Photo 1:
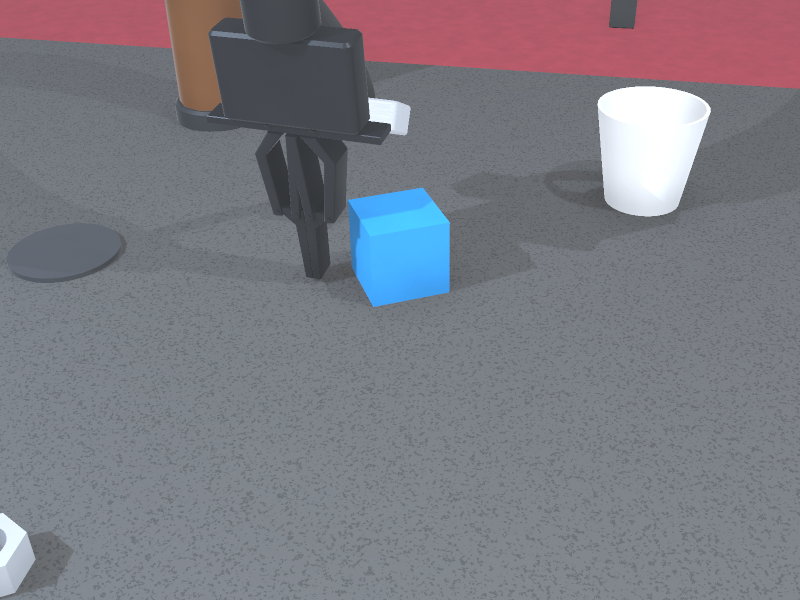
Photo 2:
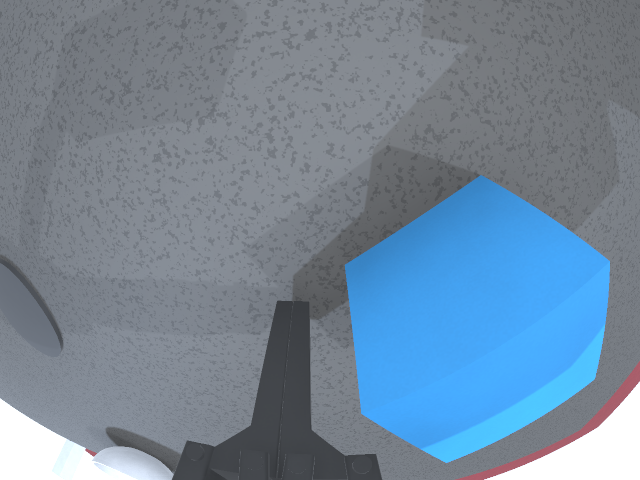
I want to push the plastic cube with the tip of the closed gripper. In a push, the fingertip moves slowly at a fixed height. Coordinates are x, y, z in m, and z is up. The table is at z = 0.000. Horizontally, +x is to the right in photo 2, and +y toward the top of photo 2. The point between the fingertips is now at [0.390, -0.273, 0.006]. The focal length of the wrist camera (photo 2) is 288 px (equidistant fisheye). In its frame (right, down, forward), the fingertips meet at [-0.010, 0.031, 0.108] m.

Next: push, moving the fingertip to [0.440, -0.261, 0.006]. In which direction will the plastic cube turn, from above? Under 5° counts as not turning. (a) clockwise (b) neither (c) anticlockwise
b
